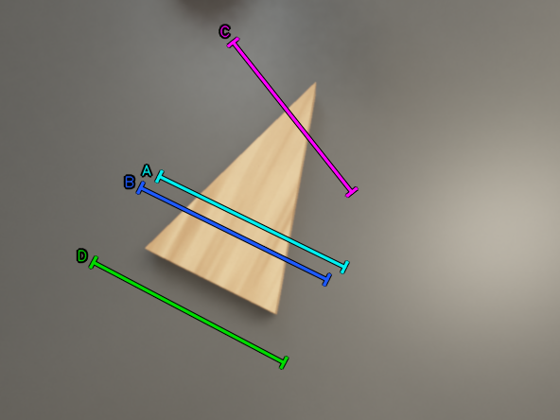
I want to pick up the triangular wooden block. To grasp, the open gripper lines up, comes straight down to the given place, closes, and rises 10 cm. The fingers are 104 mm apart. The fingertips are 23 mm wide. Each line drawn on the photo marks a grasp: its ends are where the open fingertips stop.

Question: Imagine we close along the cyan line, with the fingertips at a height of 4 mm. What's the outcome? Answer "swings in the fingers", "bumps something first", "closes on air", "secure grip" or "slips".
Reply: secure grip
